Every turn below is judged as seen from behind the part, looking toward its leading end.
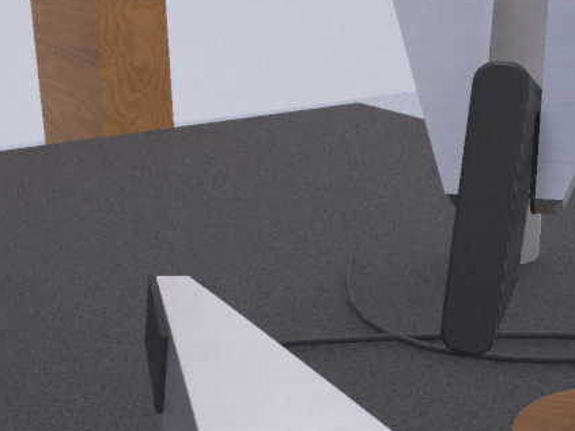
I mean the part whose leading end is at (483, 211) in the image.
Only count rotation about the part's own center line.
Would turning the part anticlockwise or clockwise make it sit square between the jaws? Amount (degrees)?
Clockwise, 4°
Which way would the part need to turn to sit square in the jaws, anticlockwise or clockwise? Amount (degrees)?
Clockwise, 4°
